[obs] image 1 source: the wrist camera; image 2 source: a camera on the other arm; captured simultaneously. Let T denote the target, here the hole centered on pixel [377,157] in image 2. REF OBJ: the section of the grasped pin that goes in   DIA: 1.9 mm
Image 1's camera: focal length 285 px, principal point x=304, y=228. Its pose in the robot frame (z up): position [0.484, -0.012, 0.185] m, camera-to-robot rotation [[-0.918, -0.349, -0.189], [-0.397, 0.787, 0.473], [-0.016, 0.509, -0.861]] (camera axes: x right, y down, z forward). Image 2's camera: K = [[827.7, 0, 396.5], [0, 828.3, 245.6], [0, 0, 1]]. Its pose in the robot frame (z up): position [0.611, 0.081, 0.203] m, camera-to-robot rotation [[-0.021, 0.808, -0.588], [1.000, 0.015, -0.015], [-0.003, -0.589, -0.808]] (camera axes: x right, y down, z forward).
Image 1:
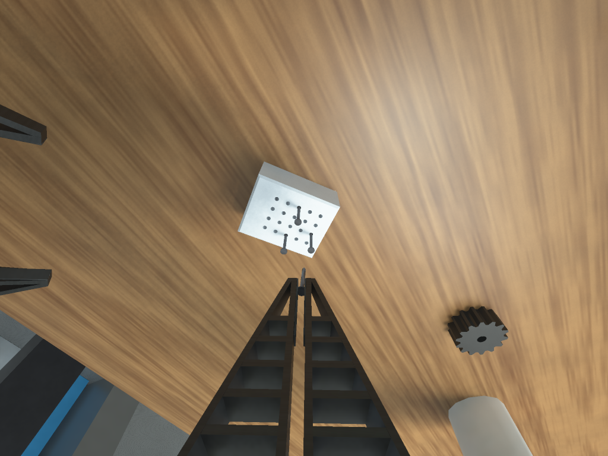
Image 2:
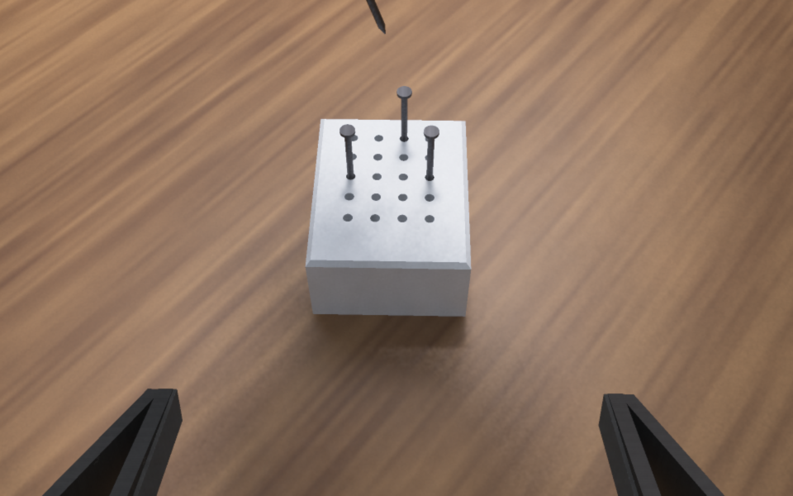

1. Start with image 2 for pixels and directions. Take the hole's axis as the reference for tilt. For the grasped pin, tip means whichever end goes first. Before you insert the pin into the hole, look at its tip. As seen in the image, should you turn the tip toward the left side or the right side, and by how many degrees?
The left side, 16 degrees

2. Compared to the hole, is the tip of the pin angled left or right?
Right.

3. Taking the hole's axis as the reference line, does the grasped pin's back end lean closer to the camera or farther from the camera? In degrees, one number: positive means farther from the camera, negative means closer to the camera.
-8

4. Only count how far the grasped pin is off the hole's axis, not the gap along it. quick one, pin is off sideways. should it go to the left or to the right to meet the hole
to the left

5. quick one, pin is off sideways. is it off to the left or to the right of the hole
to the right

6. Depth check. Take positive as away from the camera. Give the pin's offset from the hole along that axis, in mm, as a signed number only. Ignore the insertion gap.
+1.1

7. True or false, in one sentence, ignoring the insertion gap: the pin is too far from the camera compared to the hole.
True, it is too far from the camera.
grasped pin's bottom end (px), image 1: x=304, y=267
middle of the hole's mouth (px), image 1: x=305, y=221
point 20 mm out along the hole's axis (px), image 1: x=304, y=238
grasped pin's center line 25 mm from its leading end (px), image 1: x=301, y=288
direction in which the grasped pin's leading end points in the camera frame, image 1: [0.04, -0.22, 0.97]
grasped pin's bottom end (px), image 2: x=385, y=33
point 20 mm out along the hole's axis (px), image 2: x=376, y=107
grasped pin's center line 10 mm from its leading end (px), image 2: x=372, y=5
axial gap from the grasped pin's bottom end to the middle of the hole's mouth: 43.8 mm
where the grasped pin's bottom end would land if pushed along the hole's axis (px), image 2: x=387, y=154
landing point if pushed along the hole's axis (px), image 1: x=305, y=225
